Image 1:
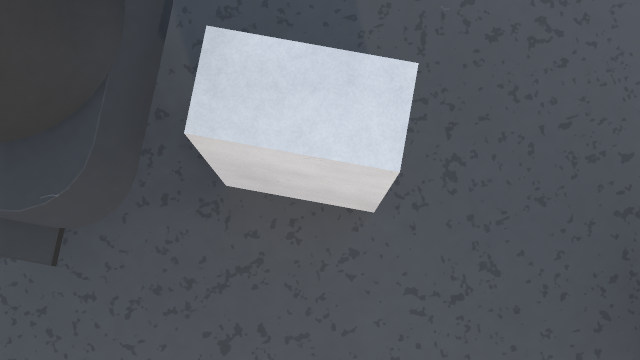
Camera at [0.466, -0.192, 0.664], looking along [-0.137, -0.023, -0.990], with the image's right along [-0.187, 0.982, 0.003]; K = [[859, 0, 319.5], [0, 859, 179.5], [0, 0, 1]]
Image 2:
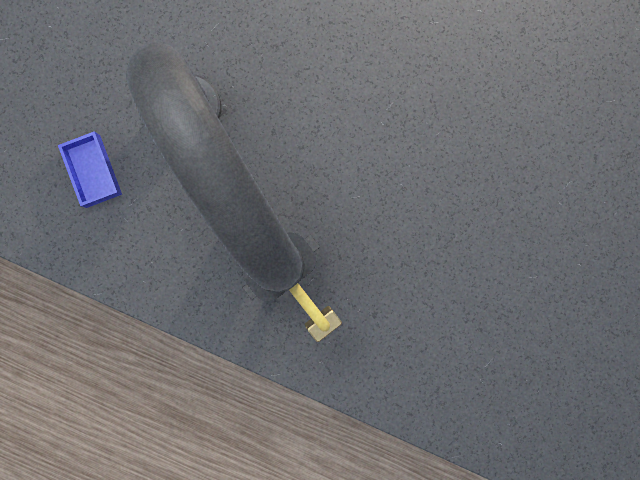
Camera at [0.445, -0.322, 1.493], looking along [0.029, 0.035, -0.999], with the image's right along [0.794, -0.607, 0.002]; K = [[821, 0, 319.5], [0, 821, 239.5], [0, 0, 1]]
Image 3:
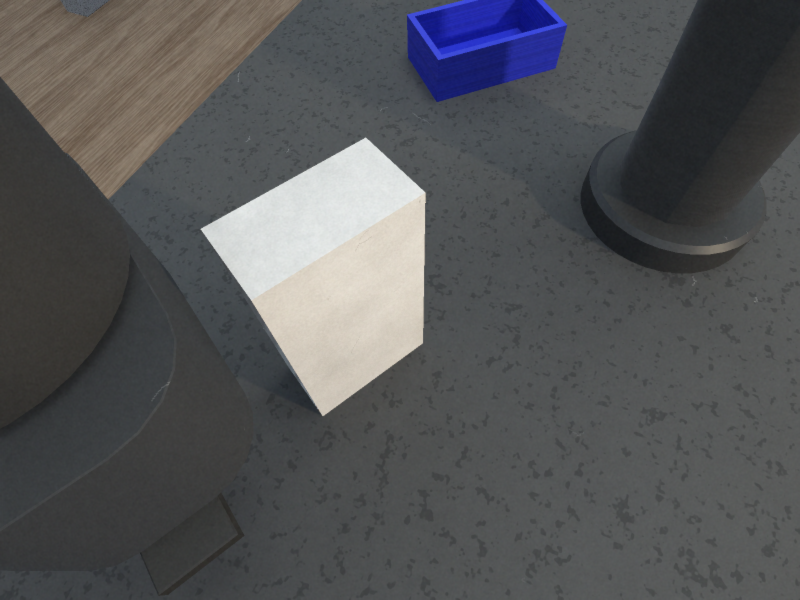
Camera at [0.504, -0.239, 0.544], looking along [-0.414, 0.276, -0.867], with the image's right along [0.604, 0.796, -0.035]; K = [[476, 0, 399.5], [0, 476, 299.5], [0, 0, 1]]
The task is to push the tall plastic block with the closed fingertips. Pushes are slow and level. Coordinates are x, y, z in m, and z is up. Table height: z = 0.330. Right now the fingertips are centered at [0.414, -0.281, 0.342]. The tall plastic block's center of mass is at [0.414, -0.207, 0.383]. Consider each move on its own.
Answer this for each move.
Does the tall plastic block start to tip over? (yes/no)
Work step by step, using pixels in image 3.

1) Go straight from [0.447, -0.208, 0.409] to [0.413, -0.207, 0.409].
Center of mass: [340, 300]
Path: [383, 334] to [328, 261]
The push is 0.079 m up, and the edge of the base is 0.015 m past the center of mass.
Tipping takes table friction over about 0.2, and most tables have more.
Answer: yes

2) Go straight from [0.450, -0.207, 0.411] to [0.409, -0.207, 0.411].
Center of mass: [340, 300]
Path: [393, 337] to [320, 251]
The push is 0.081 m up, and the edge of the base is 0.015 m past the center of mass.
Tipping takes table friction over about 0.2, and most tables have more.
Answer: yes
